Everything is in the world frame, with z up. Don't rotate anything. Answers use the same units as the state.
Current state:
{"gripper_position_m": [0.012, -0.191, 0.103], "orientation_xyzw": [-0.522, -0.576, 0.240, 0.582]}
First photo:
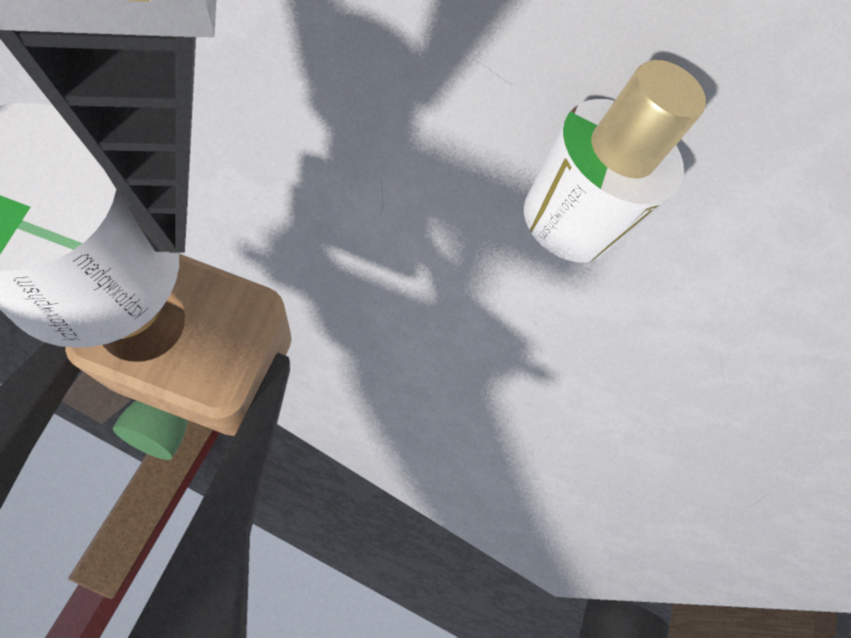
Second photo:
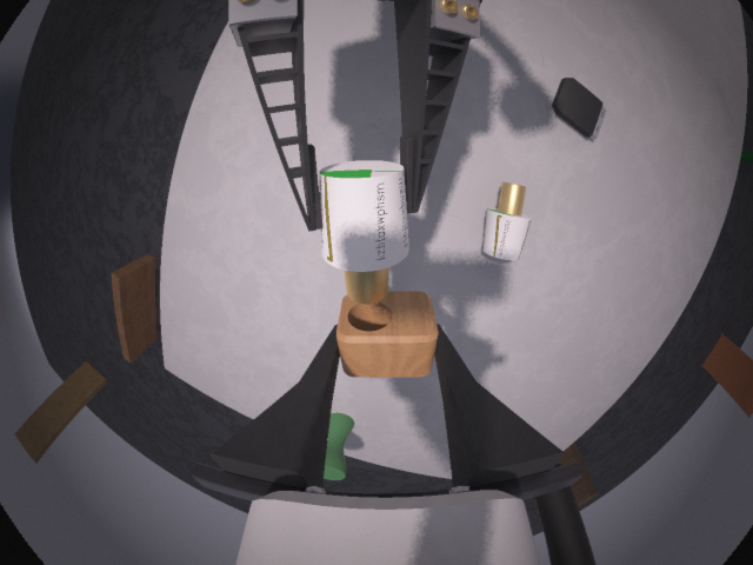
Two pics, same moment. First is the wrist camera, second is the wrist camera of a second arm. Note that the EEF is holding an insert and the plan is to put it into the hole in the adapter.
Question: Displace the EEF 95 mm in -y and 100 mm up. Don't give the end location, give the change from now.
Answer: [0.000, -0.095, 0.100]
